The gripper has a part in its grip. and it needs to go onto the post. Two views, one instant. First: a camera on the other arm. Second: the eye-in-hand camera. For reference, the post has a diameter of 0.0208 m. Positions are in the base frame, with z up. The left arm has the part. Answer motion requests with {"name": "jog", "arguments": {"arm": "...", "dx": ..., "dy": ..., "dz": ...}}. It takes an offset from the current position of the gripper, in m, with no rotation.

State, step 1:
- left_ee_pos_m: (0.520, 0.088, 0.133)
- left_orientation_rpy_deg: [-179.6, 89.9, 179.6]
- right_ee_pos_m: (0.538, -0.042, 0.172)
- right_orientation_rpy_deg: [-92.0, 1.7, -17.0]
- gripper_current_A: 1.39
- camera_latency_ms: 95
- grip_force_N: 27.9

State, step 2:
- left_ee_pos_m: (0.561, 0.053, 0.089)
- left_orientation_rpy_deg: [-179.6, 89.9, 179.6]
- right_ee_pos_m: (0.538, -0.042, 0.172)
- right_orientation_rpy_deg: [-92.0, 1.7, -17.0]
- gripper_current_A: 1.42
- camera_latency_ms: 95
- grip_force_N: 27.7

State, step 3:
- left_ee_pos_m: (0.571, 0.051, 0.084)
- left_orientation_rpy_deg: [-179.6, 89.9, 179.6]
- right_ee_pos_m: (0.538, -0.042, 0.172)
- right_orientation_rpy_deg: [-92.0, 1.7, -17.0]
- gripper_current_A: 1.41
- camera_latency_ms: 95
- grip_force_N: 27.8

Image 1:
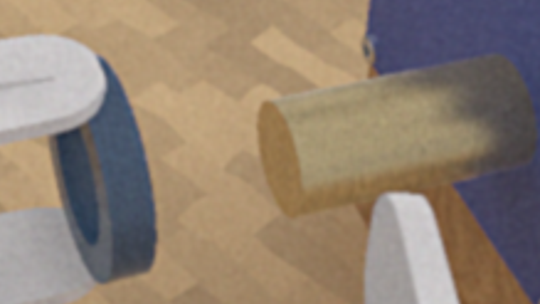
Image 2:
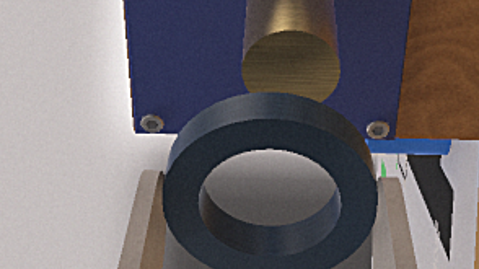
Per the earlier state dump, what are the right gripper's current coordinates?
(0.538, -0.042, 0.172)
